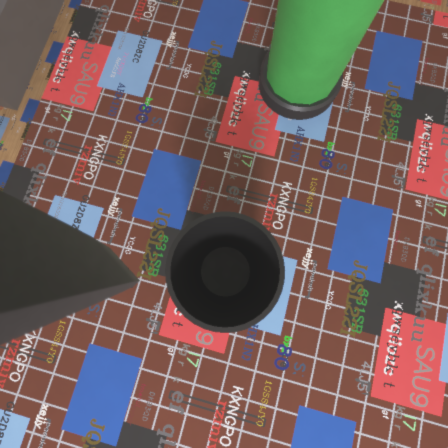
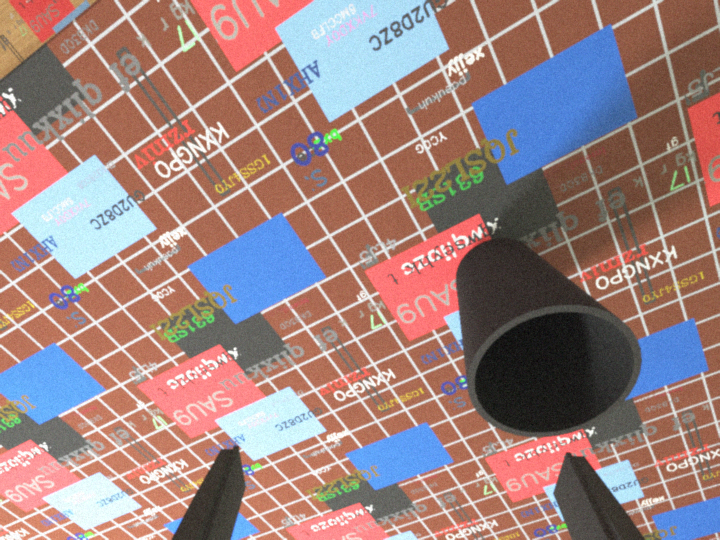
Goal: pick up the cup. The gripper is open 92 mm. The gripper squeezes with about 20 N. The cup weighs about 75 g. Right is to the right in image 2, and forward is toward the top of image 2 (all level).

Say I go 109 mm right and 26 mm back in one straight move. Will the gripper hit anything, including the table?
No.
